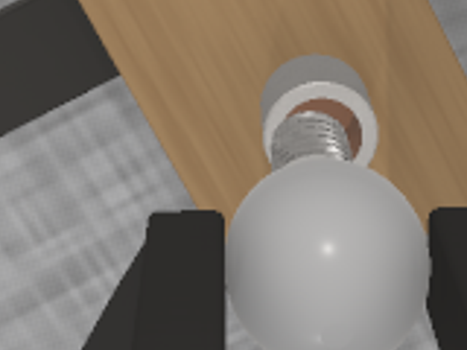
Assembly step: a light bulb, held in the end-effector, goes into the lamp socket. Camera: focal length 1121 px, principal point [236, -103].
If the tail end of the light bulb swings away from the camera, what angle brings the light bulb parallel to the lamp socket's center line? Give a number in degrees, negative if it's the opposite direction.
-8
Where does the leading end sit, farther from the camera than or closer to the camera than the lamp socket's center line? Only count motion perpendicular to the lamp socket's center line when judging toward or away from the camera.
closer
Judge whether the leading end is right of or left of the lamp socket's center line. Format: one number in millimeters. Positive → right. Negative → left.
-2.0
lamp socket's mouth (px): [320, 137]
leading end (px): [309, 143]
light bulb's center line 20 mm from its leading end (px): [321, 227]
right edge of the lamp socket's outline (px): [361, 129]
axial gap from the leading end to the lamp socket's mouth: 12.0 mm
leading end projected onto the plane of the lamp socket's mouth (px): [303, 111]
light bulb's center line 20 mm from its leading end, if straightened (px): [320, 207]
